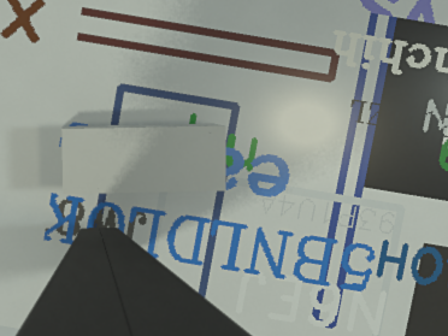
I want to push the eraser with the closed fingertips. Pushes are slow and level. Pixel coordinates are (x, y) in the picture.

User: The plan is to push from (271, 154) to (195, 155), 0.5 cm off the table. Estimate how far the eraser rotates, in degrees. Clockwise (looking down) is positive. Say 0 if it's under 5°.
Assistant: 0
